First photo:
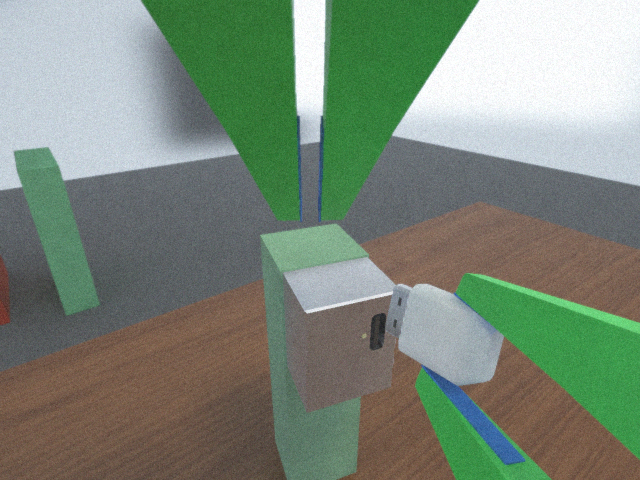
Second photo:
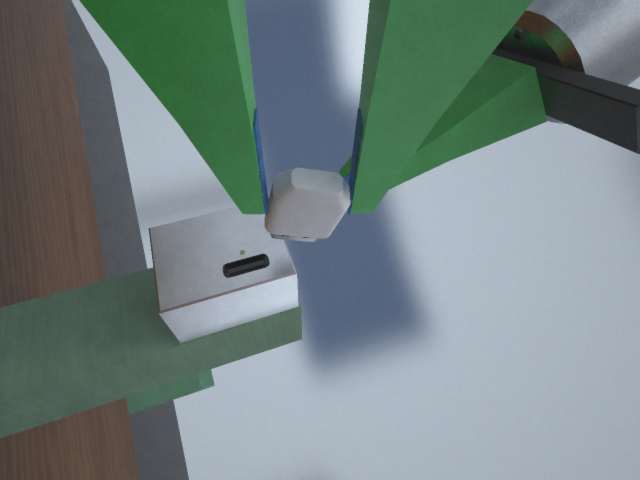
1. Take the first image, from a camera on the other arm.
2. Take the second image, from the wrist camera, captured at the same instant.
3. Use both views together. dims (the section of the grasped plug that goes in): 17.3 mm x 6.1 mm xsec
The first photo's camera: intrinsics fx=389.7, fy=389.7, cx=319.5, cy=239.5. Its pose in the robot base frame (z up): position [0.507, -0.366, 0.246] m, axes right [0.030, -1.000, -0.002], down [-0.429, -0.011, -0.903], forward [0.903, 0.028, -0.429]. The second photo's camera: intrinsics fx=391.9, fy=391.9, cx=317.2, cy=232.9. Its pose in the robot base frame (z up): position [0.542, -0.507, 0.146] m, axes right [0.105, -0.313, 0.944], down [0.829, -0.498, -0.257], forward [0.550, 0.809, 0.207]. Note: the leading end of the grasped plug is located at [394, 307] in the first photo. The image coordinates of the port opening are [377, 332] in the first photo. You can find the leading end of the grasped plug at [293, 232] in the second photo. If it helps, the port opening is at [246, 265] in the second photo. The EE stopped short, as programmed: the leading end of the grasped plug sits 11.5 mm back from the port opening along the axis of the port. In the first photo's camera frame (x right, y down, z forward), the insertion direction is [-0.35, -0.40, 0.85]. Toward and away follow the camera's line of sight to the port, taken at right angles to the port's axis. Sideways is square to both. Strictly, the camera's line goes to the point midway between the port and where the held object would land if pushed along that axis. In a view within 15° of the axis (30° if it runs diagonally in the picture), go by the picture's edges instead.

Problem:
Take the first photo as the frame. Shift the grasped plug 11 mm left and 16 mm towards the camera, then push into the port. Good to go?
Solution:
No. That move goes the wrong way. Swing the grasped plug's rear end 16° left, pivoting on its tip. Twist it 17° counterclockwise, as seen from its rear end. Move the grasped plug 11 mm left and 16 mm away from the camera. Then slide it straight in.
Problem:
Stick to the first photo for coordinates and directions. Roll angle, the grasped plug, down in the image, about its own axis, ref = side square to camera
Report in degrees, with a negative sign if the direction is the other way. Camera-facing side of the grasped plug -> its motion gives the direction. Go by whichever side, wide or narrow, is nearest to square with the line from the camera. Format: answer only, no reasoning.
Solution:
20
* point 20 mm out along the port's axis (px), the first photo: [404, 366]
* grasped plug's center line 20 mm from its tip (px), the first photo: [441, 331]
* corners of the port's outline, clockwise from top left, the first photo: [371, 315], [386, 311], [383, 347], [369, 351]
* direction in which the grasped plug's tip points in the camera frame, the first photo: [-0.57, -0.22, 0.79]
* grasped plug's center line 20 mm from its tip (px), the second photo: [305, 207]
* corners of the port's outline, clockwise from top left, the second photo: [221, 264], [266, 252], [271, 266], [224, 279]
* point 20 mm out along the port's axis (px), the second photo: [238, 234]
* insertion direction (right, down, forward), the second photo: [-0.02, 0.58, 0.81]
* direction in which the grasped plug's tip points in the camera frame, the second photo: [-0.24, 0.40, 0.89]
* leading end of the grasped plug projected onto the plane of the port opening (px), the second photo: [294, 250]
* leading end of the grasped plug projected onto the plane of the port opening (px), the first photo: [379, 290]
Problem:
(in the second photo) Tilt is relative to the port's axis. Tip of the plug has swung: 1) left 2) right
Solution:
1
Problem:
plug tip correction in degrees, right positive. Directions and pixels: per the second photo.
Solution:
10
